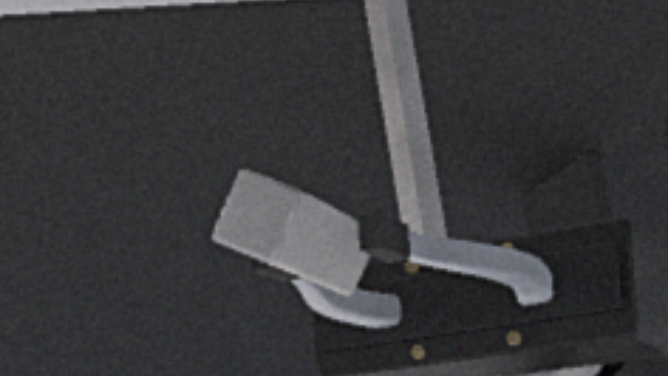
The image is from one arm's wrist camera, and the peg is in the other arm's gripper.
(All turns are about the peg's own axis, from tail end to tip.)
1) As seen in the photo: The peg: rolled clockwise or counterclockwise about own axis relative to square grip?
clockwise
